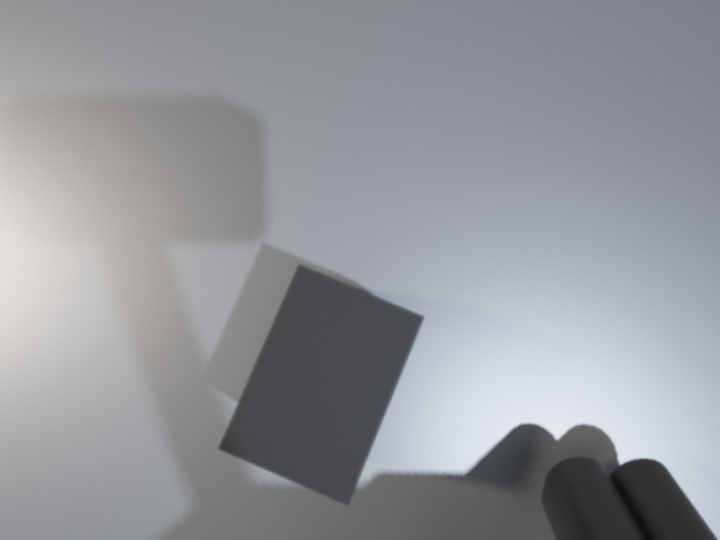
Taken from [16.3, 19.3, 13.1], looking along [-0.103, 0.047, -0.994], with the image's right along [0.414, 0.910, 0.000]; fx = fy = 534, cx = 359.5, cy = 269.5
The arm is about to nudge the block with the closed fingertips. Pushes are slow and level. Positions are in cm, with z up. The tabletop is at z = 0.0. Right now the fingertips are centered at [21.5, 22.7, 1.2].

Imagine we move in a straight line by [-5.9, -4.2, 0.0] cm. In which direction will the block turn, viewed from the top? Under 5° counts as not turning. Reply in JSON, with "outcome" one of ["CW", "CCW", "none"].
{"outcome": "CCW"}
